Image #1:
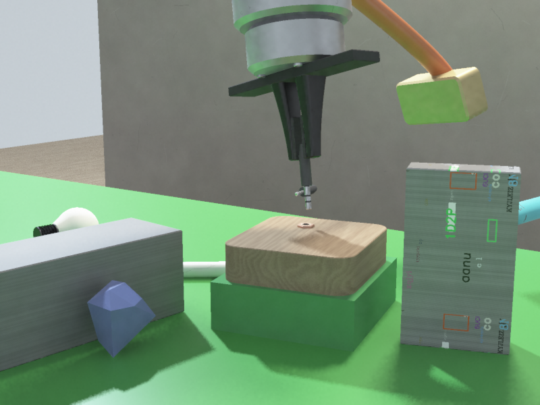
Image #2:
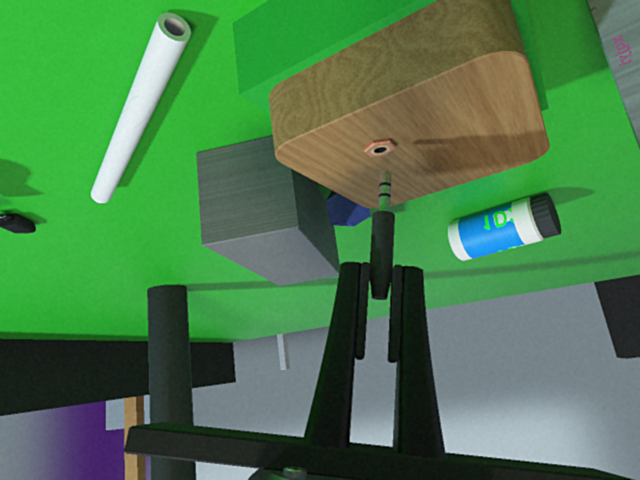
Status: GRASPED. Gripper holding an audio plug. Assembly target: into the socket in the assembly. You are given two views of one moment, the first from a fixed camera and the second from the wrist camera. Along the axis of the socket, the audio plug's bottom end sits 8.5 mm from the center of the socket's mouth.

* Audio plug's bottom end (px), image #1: (308, 209)
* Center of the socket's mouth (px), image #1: (305, 224)
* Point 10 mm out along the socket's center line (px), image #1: (306, 207)
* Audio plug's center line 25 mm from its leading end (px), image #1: (305, 167)
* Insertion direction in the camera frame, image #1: [0.00, 0.98, 0.21]
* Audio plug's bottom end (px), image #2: (385, 172)
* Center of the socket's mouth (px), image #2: (380, 150)
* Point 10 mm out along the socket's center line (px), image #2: (385, 179)
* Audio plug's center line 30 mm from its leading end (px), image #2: (381, 268)
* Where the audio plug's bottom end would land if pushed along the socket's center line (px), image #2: (381, 146)
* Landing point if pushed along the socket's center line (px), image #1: (308, 223)

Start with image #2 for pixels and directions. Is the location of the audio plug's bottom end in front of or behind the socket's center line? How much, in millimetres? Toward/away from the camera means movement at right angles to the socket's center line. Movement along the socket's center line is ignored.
In front, 2.1 mm

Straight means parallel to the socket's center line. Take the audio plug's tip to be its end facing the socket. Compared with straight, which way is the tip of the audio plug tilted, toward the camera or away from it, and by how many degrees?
Away from the camera, 6.0°

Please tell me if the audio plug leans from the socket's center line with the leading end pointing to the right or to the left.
Right

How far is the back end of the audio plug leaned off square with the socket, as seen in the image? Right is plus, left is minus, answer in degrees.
-11.9°
